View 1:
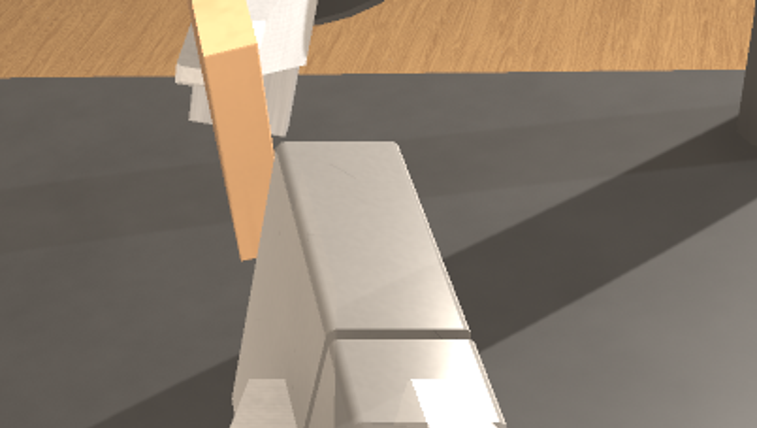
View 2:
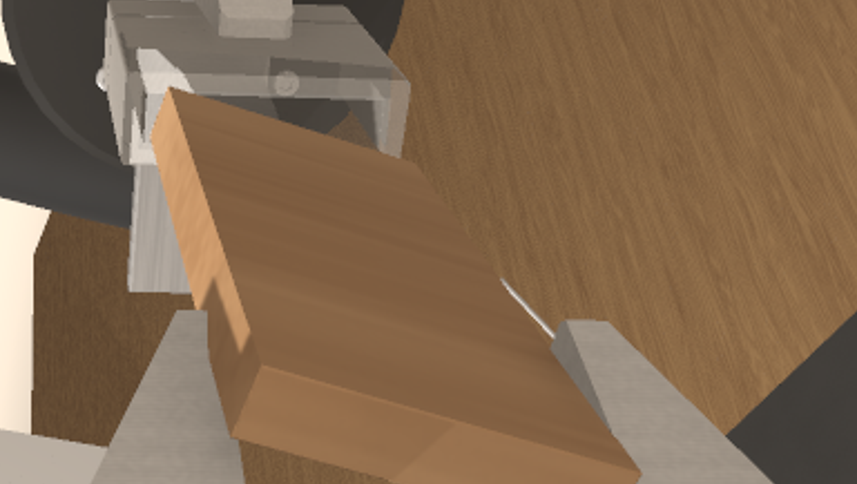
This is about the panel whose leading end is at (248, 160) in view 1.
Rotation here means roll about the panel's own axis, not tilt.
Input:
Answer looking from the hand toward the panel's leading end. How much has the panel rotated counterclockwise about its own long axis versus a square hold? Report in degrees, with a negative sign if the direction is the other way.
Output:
-16
